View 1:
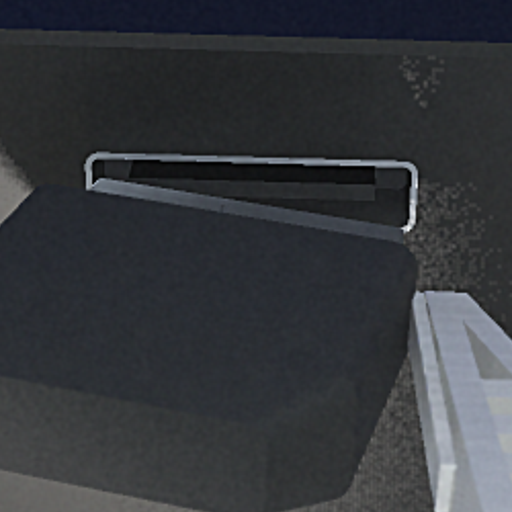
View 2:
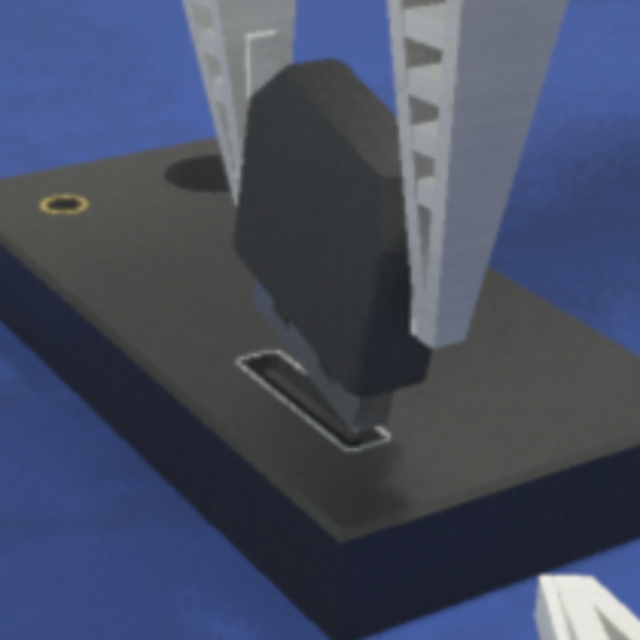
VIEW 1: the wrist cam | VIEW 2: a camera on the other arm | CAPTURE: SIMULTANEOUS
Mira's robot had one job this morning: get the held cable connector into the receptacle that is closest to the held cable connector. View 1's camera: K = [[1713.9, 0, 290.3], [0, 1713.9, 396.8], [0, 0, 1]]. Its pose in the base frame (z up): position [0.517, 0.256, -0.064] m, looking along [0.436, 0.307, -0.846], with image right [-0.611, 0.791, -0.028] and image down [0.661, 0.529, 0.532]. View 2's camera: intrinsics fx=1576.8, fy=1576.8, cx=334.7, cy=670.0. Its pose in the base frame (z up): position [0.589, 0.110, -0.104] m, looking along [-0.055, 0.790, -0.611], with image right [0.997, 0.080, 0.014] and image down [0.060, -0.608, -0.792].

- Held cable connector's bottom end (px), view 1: [247, 228]
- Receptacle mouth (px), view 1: [251, 193]
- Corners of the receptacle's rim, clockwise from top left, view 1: [91, 158], [412, 167], [408, 227], [93, 218]
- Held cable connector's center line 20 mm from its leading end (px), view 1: [171, 341]
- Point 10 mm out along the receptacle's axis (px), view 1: [245, 245]
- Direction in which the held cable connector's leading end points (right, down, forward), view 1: [0.27, -0.51, 0.82]
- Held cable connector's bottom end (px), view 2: [317, 363]
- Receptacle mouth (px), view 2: [310, 398]
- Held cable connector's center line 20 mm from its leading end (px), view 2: [340, 227]
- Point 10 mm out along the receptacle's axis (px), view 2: [310, 325]
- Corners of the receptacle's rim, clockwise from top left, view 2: [237, 360], [275, 350], [389, 438], [349, 450]
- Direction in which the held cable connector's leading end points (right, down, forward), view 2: [-0.14, 0.64, 0.75]
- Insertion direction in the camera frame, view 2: [-0.01, 0.79, 0.61]
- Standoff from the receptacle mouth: 5 mm
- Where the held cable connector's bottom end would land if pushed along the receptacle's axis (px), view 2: [317, 396]
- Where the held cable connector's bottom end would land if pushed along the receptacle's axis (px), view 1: [250, 203]
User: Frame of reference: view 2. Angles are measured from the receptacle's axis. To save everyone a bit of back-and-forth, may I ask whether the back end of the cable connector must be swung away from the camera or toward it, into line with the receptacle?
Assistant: Away
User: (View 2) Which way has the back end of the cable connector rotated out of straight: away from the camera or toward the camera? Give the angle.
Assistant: Toward the camera, 12°
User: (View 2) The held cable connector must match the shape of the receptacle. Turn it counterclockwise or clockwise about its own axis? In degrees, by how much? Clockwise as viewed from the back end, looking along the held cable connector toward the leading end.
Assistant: 2° counterclockwise
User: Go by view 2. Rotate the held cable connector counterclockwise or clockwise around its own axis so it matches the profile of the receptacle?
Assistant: Counterclockwise
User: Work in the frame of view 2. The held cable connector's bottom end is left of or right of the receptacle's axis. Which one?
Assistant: Right
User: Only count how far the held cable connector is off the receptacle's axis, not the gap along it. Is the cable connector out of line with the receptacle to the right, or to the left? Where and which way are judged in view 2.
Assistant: right
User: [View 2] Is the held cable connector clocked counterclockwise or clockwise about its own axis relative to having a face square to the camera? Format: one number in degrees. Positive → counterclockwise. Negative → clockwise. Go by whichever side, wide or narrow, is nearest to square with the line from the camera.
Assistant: 35
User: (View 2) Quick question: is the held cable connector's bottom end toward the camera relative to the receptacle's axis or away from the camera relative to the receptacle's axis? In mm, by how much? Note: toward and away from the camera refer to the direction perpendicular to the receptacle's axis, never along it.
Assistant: 0 mm
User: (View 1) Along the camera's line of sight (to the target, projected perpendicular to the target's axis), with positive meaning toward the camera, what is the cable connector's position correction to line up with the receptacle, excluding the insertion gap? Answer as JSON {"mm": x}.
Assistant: {"mm": 1}
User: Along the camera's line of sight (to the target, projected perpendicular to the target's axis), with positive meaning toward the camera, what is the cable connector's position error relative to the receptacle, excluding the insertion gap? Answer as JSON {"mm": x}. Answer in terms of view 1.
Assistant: {"mm": -1}
